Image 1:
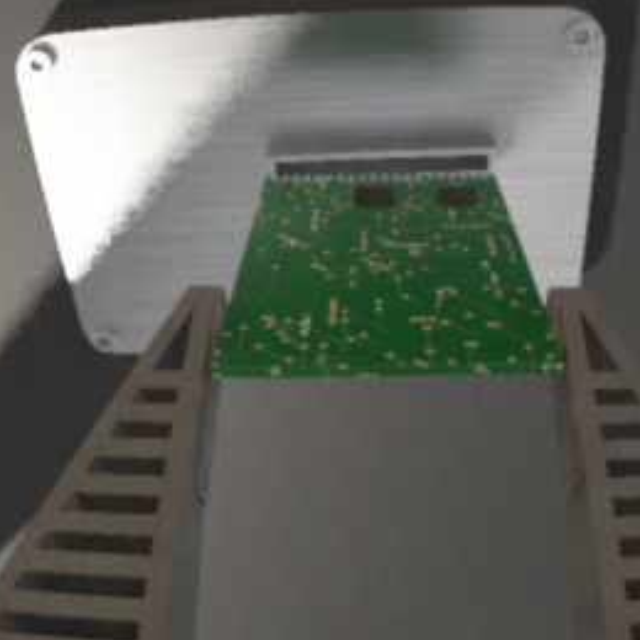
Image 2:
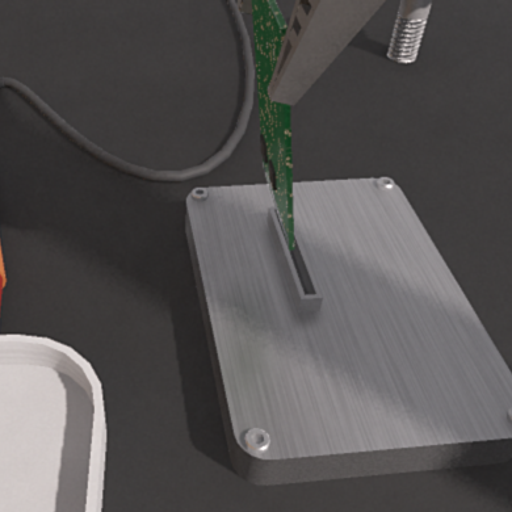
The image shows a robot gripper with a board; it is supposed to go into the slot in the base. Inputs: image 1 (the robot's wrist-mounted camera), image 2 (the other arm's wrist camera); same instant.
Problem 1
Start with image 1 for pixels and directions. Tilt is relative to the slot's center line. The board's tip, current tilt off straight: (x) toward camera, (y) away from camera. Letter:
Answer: y
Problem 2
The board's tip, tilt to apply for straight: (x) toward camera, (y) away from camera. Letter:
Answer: x
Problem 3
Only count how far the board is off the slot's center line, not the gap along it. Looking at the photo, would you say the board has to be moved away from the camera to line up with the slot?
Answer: Yes
